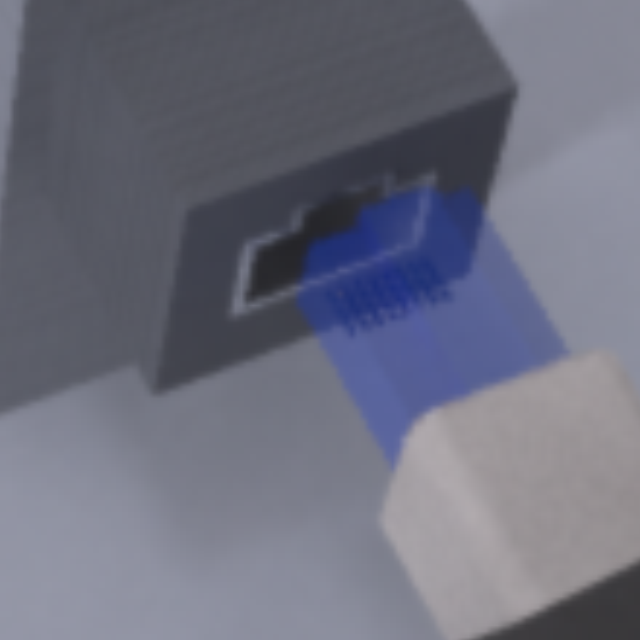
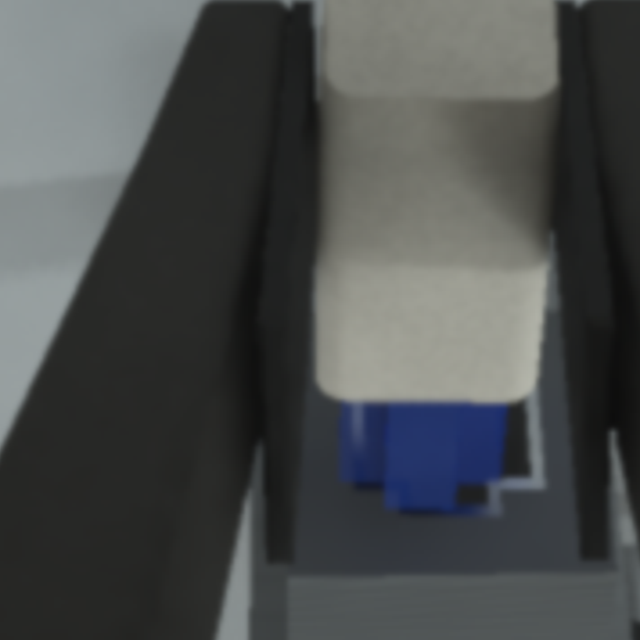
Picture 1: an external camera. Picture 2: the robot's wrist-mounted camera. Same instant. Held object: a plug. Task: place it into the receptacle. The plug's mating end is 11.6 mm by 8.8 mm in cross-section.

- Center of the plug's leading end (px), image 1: (380, 240)
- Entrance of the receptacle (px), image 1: (333, 244)
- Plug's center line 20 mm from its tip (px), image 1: (532, 497)
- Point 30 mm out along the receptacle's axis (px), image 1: (558, 634)
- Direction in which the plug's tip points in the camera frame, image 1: [-0.44, -0.72, 0.54]
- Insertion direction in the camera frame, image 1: [-0.43, -0.72, 0.54]
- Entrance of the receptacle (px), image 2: (446, 438)
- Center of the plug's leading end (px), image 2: (419, 446)
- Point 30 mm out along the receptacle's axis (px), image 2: (465, 182)
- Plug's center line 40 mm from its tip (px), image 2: (438, 84)
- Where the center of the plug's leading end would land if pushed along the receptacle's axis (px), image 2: (418, 461)
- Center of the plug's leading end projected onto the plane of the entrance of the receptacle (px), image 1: (366, 216)
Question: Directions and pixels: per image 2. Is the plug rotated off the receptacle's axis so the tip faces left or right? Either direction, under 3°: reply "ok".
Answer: ok
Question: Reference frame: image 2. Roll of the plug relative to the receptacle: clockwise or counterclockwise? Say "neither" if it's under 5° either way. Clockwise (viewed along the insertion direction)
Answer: neither
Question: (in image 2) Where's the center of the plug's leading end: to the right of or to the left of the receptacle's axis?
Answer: Left
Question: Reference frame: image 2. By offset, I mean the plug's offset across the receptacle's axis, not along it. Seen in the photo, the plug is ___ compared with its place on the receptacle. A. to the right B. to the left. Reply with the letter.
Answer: B
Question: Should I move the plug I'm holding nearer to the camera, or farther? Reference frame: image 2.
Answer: I should move it farther.
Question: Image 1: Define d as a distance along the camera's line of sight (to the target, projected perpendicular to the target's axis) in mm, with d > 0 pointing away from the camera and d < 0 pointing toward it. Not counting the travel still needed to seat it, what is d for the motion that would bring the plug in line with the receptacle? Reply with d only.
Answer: 1.1
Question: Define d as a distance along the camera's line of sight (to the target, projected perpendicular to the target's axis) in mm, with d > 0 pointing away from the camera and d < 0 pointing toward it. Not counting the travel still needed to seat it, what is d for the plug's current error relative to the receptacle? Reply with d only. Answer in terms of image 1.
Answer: -1.1
